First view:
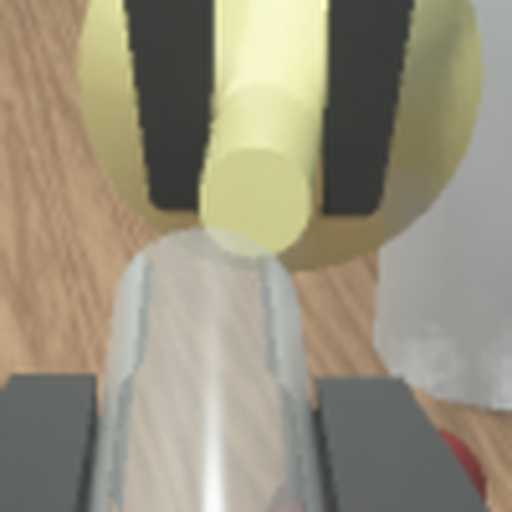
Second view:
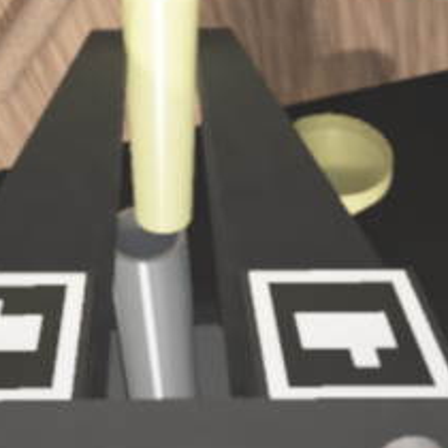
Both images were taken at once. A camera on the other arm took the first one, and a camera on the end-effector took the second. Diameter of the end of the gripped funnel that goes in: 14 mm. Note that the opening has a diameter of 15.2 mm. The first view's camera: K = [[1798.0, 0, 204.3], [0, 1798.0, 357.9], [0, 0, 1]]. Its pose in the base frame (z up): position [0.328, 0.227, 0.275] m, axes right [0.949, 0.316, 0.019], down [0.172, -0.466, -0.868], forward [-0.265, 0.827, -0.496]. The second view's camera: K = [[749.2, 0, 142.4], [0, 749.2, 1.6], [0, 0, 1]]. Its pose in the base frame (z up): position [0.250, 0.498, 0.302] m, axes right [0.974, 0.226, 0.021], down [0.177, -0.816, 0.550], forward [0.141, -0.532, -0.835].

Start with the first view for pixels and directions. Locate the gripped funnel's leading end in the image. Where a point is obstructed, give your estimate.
[254, 202]

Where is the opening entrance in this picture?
[205, 316]

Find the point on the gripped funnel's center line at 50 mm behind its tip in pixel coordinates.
[271, 116]

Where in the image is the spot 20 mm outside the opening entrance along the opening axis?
[205, 247]

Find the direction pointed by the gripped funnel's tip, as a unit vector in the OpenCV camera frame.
[-0.07, 0.30, -0.95]

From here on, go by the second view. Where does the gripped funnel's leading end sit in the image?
[163, 214]

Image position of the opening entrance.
[145, 232]

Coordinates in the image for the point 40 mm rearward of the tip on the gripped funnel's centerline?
[160, 33]

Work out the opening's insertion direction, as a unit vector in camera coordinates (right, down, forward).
[0.09, 0.89, 0.44]

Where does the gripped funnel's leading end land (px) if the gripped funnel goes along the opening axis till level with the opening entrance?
[168, 257]

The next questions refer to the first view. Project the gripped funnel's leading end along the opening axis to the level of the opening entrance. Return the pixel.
[257, 240]

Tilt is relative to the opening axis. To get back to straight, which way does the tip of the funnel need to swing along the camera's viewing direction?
Away from the camera

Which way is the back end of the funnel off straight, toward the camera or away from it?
Away from the camera, by 5°.

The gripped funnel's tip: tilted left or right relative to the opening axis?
Left

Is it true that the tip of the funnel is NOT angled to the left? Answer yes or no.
no

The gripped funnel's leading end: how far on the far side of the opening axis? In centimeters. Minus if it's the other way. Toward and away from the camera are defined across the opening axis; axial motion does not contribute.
-0.7

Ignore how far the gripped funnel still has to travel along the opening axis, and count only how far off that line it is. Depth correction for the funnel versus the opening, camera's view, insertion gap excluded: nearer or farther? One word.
farther

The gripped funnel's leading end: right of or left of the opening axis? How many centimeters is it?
Right, 0.5 cm

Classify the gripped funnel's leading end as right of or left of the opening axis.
Right
